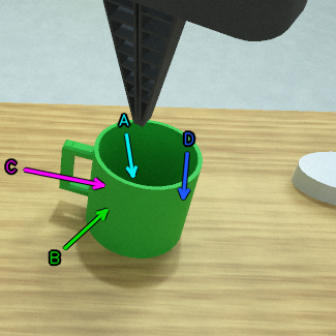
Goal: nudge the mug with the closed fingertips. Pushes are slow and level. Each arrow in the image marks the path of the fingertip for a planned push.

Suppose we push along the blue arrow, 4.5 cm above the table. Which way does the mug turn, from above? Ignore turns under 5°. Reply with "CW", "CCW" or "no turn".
CW
